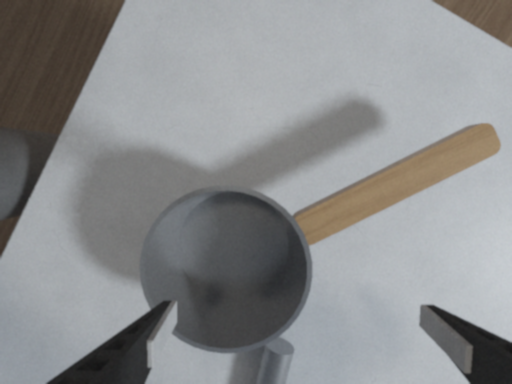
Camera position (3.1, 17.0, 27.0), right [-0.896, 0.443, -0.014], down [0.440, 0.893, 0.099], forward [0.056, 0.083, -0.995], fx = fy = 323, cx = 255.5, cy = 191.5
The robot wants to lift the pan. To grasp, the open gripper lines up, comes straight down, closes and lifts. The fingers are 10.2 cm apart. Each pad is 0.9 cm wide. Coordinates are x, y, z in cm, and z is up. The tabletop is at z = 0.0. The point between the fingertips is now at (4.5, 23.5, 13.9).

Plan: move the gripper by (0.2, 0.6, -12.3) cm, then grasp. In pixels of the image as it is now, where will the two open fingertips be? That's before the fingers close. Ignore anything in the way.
(217, 247) and (344, 248)

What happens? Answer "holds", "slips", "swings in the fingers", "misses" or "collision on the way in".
holds
